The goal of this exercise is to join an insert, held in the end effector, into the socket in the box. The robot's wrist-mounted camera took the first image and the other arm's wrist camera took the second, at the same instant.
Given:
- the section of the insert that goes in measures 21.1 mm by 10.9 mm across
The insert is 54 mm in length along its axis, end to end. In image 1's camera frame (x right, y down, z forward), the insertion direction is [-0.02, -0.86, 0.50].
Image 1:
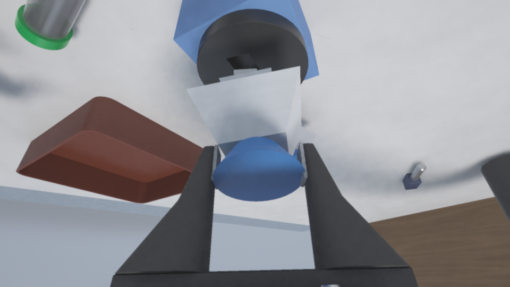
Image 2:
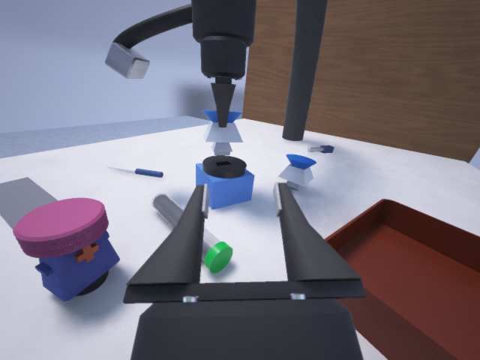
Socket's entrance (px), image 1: [246, 68]
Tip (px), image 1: [249, 82]
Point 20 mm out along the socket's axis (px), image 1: [246, 97]
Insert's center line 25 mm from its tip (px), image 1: [253, 121]
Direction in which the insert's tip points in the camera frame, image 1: [-0.10, -0.84, 0.53]
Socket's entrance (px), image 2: [223, 163]
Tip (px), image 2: [221, 154]
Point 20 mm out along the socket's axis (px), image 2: [224, 149]
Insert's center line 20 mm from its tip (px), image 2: [222, 139]
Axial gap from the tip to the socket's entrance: 12.8 mm
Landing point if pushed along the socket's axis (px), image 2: [221, 162]
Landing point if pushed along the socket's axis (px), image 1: [248, 64]
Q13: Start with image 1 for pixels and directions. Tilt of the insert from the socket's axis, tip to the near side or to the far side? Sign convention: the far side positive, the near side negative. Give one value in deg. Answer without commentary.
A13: 2
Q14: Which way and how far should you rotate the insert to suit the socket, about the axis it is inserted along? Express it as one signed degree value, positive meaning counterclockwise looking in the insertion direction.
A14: +17°
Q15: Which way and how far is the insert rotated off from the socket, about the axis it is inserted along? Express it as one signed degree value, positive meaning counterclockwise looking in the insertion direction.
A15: -17°
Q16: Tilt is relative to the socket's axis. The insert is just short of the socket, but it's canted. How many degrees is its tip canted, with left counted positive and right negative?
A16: +4°
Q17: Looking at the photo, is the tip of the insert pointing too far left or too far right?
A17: It's pointing too far left.
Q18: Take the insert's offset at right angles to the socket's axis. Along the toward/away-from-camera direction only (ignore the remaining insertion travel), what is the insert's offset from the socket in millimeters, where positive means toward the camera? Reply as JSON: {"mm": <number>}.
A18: {"mm": 2.9}
